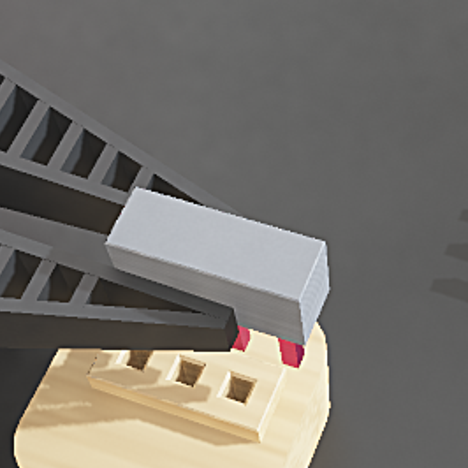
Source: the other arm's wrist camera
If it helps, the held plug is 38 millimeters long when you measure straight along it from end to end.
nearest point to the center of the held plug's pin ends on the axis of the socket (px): [178, 345]
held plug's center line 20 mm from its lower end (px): [227, 293]
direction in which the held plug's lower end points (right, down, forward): [0.02, 0.42, 0.91]
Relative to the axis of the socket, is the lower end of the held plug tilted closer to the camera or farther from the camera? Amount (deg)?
0.7° farther
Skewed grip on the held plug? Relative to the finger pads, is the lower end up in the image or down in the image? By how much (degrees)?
0.0°
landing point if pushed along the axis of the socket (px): [245, 368]
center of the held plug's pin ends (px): [239, 342]
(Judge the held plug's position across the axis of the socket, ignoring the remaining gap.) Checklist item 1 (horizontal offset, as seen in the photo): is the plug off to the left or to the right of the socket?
Right
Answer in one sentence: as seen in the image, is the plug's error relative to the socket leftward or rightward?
Its error is rightward.
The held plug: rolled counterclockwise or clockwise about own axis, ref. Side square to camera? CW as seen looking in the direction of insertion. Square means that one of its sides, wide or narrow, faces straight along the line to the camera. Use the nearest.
clockwise
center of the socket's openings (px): [186, 371]
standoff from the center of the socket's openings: 12 mm
